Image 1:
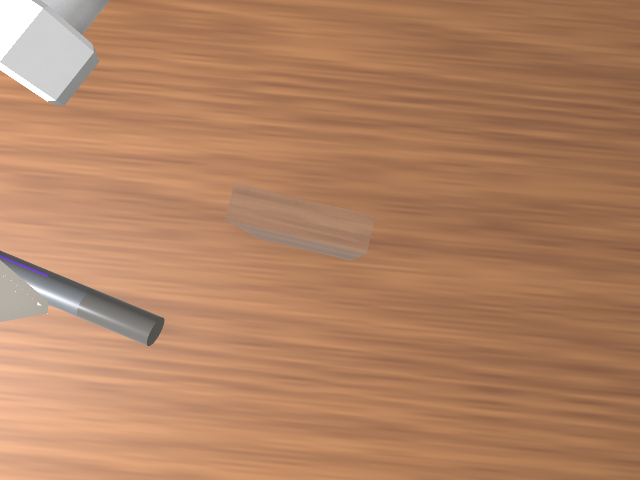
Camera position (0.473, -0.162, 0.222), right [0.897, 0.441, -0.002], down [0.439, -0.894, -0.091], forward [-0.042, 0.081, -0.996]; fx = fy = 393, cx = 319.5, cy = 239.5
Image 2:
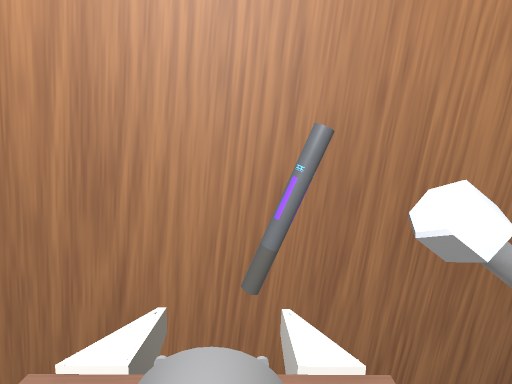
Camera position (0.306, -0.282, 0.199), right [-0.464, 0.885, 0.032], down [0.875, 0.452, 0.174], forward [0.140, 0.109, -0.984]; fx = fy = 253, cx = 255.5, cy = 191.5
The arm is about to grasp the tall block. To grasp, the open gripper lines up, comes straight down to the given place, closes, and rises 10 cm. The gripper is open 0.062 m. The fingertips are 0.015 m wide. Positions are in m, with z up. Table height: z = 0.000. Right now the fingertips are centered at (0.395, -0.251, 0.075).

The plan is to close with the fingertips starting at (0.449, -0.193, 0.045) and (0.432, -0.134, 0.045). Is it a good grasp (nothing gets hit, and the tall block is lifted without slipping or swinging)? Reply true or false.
true
